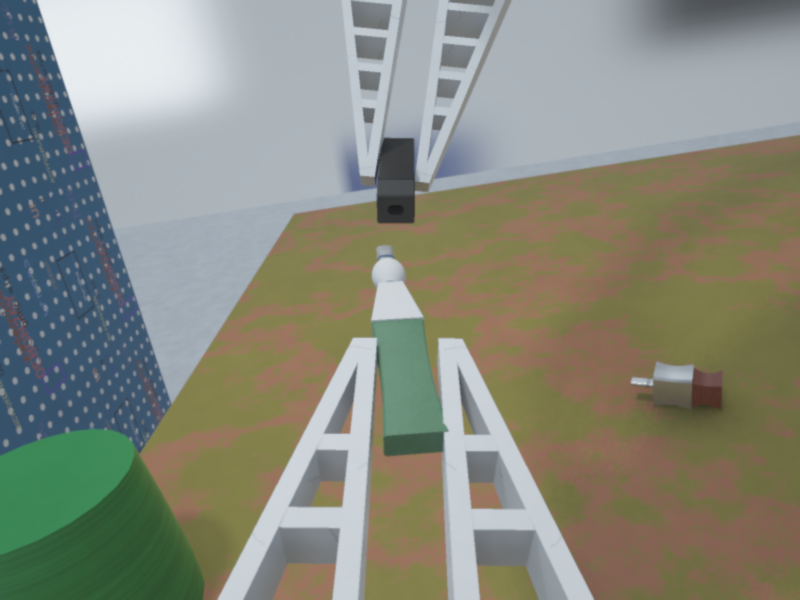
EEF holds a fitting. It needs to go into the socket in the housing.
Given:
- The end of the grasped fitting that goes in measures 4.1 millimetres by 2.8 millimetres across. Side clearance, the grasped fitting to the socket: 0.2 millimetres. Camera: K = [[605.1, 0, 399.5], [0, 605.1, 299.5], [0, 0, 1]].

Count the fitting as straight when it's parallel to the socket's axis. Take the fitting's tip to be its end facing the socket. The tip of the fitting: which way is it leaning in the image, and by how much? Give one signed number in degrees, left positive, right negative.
6°
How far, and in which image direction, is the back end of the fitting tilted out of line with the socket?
6° to the right
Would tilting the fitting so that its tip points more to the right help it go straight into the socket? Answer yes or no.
yes
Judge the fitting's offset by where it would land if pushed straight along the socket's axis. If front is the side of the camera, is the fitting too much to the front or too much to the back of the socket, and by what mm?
Too much to the front, 0.8 mm.
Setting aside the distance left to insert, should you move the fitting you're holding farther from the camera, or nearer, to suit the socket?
Farther
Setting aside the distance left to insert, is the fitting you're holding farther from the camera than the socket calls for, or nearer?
Nearer
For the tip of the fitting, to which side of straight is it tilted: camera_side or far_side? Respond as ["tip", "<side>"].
["tip", "far_side"]
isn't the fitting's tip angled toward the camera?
no
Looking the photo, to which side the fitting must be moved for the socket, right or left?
Right
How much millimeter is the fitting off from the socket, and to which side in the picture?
2.4 mm to the left
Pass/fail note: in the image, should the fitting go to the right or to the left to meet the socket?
To the right
